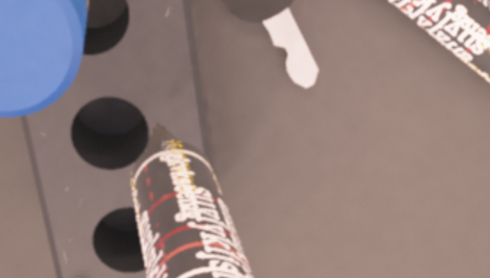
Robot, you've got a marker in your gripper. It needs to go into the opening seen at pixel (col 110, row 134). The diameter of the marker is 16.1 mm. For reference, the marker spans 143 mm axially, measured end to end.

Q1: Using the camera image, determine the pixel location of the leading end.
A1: [157, 126]
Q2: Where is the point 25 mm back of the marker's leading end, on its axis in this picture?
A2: [168, 167]
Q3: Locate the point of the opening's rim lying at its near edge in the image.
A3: [108, 96]
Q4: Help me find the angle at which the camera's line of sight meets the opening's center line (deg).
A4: 21
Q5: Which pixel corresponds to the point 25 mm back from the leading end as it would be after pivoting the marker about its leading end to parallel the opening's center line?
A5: [161, 170]
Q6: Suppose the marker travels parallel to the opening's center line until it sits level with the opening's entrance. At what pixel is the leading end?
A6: [157, 118]
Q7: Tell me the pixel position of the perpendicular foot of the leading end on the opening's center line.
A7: [109, 142]
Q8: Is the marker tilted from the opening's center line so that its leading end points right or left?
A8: left
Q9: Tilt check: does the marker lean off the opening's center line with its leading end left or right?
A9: left
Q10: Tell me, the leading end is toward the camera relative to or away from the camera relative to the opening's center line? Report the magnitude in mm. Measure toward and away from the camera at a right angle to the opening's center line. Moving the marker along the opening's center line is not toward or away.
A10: 3.6 mm toward
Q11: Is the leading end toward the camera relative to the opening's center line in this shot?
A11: yes
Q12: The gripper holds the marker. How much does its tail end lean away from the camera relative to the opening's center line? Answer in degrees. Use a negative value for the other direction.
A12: -1
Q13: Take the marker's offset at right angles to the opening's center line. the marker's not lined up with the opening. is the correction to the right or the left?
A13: to the left
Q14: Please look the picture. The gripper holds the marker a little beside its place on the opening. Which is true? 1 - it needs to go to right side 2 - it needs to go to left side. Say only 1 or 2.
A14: 2
